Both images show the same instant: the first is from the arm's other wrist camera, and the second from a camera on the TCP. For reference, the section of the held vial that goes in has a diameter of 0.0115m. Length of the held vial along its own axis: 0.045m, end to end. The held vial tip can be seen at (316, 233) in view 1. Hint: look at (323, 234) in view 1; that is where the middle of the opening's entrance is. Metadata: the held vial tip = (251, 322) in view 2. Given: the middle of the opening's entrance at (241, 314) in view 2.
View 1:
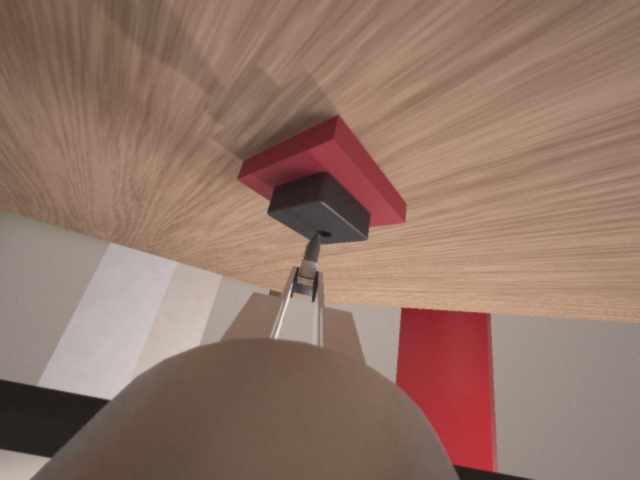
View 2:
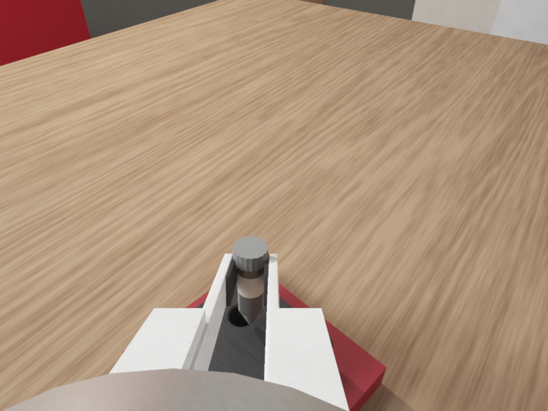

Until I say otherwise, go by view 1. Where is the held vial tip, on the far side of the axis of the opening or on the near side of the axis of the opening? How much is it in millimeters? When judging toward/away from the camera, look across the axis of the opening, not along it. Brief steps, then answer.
View 1: tip at (316, 233), opening at (323, 234)
View 2: tip at (251, 322), opening at (241, 314)
Let g be the gap along the axis, d the offset away from view 1's camera, and s the offset to the right in view 1
s ≈ -4.7 mm
In view 1 it looks 0.1 mm out along the axis: 0.93 g + 0.37 d = 0.1
In view 2 it looks -3.7 mm out along the axis: 0.59 g + 0.81 d + 0.08 s = -3.7
Solving: g = 2.5 mm, d = -5.9 mm
So: 5.9 mm to the near side
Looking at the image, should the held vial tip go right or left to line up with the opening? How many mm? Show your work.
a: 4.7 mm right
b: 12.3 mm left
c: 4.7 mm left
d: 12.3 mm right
Tip at (316, 233), opening at (323, 234)
Gap along the axis ≈ 2.5 mm
Pushed straight in, it lands at (317, 230)
Its miss has a component of 6.3 px left
Scale that way ≈ 1.34 px/mm
Offset = 6.3 / 1.34 = 4.7 mm
So: a
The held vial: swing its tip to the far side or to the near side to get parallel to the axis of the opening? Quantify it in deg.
5 degrees to the far side
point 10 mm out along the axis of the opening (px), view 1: (320, 246)
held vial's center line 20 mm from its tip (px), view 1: (310, 259)
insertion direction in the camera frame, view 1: [0.19, -0.92, 0.34]
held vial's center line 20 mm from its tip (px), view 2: (251, 291)
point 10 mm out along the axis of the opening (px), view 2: (240, 301)
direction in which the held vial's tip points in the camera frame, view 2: [-0.02, 0.82, 0.57]
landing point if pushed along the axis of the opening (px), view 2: (251, 325)
